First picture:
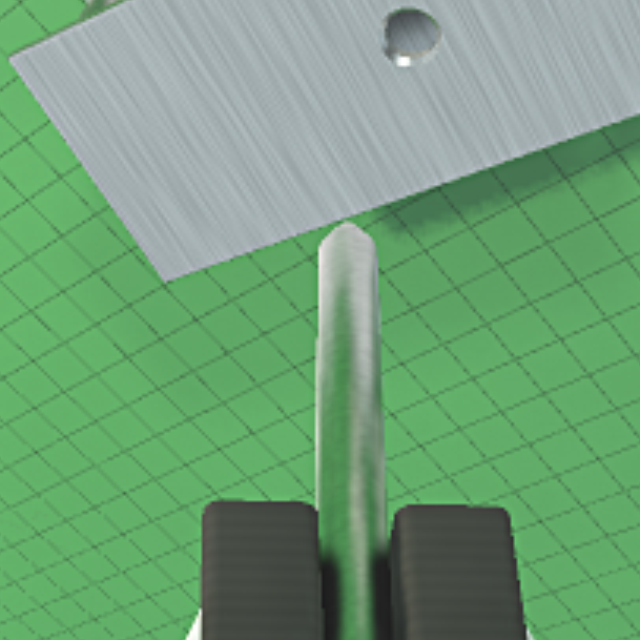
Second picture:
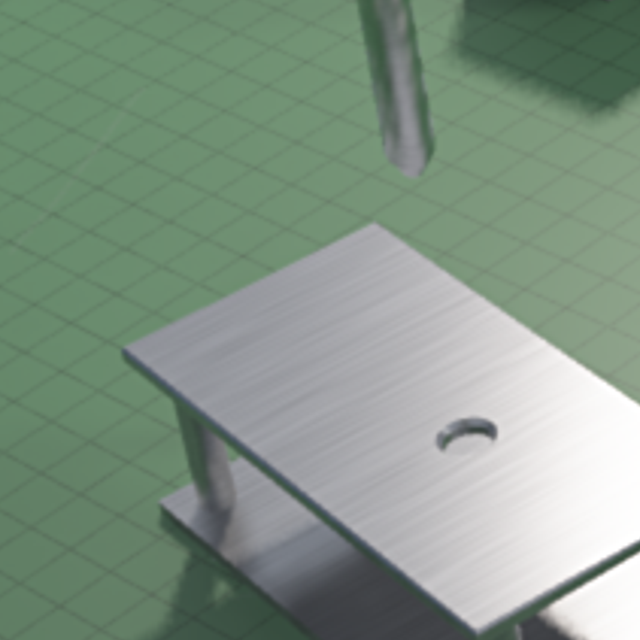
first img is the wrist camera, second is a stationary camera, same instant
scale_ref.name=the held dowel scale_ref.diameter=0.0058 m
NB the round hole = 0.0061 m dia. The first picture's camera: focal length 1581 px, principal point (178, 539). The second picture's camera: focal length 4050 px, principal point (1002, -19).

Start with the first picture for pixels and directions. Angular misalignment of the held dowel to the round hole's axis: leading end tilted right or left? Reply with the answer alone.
Left
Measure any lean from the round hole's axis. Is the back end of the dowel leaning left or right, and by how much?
Right, 11.0°
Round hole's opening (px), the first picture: (409, 37)
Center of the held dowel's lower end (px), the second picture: (414, 170)
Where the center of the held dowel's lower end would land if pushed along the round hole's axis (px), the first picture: (410, 37)
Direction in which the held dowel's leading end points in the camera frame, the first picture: [0.06, -0.72, 0.69]
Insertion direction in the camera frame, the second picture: [0.09, 0.86, 0.50]
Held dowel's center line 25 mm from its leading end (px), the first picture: (350, 398)
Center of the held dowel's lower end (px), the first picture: (347, 232)
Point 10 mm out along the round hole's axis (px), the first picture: (394, 84)
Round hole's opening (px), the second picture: (466, 436)
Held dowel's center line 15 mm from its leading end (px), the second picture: (396, 73)
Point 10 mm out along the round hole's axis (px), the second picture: (453, 367)
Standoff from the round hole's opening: 37.7 mm
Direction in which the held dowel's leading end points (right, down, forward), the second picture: [0.03, 0.75, 0.66]
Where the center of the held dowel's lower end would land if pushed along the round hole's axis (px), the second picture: (466, 436)
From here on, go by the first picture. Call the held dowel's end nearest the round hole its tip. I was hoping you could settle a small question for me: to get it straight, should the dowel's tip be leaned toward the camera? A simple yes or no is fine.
Yes
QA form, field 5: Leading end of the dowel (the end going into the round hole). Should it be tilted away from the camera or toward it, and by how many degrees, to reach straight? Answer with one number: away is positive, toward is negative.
-4.0°
